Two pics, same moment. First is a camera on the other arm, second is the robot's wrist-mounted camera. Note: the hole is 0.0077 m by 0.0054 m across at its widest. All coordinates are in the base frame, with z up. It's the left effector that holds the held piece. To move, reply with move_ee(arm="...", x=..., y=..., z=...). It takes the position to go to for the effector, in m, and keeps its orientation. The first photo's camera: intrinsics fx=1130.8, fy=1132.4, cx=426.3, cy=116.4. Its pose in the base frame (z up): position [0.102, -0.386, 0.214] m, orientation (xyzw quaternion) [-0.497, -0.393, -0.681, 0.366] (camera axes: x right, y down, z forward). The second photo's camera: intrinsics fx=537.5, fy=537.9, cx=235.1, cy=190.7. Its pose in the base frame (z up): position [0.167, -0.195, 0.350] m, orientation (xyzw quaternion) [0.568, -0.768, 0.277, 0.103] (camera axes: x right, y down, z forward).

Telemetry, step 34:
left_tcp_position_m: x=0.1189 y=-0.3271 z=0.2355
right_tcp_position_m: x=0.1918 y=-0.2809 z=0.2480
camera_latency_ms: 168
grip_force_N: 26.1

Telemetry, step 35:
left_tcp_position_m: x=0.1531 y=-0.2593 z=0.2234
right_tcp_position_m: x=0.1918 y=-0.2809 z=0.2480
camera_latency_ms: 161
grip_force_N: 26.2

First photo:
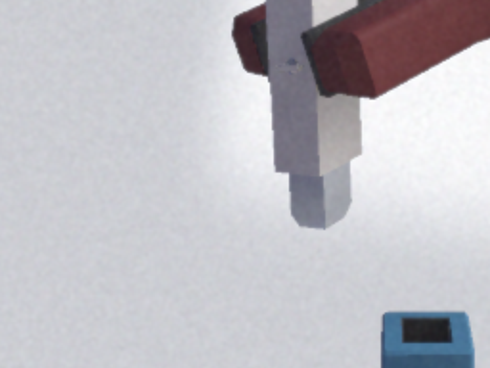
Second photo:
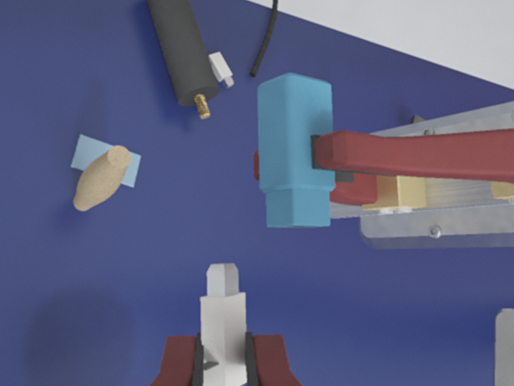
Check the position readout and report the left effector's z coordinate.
0.2234 m
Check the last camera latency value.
161 ms
